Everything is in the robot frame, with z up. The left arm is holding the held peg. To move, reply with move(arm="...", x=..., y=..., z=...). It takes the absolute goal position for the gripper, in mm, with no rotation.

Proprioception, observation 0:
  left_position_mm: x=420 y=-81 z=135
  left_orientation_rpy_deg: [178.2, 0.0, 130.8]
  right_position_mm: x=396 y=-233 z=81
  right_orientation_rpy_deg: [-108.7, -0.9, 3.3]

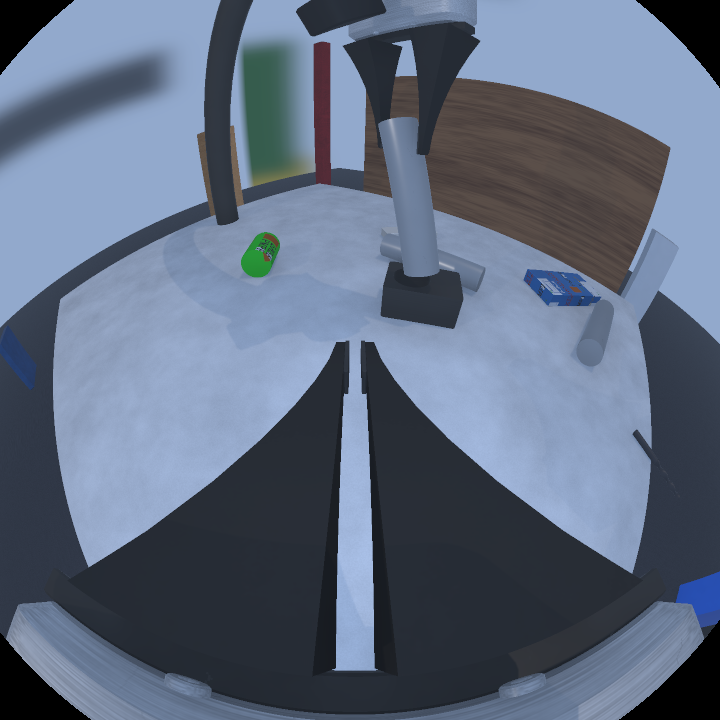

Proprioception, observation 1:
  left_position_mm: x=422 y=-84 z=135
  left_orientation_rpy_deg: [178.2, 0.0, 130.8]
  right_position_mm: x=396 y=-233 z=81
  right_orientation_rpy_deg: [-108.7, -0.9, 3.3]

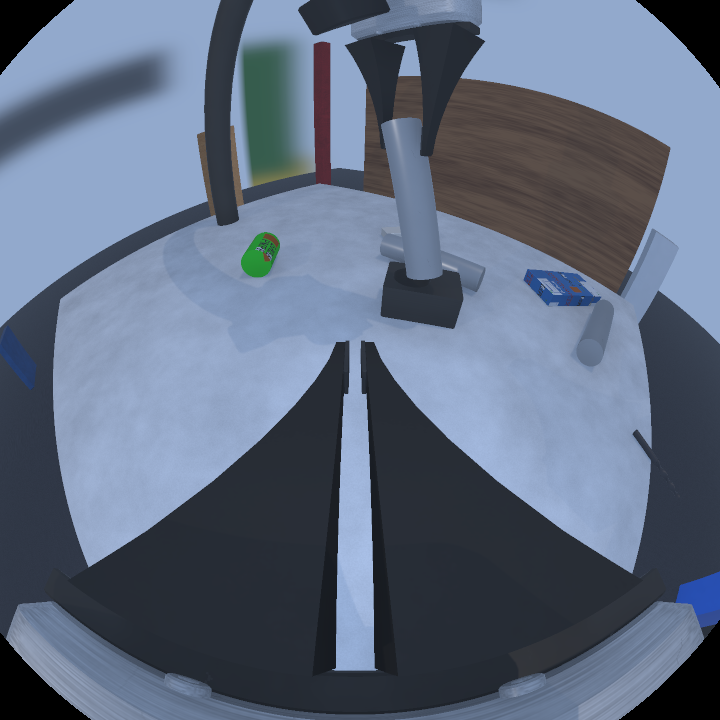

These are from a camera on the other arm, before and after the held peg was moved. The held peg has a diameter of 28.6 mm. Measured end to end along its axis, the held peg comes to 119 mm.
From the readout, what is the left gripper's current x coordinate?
422 mm
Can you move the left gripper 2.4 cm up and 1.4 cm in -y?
move(arm="left", x=422, y=-98, z=159)
